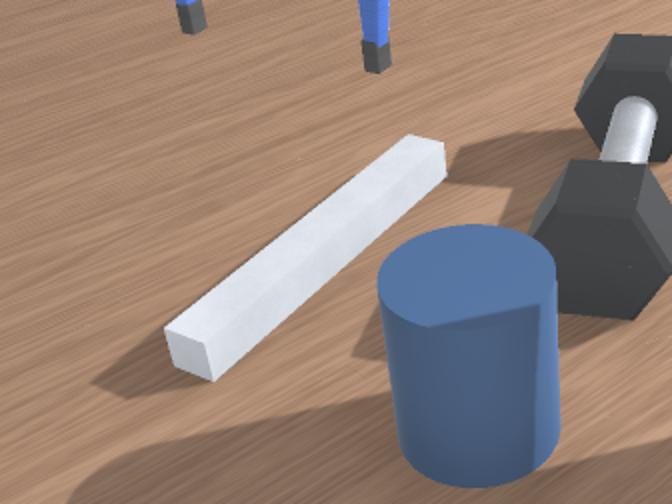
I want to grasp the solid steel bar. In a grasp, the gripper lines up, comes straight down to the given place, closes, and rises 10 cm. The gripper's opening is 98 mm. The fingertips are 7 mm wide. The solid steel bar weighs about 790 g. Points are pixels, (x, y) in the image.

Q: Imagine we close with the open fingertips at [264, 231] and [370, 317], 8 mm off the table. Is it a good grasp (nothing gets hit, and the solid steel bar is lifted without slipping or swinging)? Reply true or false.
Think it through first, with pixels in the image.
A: Way in: clear.
The fingers overlap it by 14 mm from their tips.
Width at the pads: 29 mm
Once gripped, the pads press on it about 25° from head-on.
Weight: about 790 g
Center of mass: [323, 242], 16 mm horizontally from the middle of where it's gripped
That's more twist than the pads can resist.
Answer: false
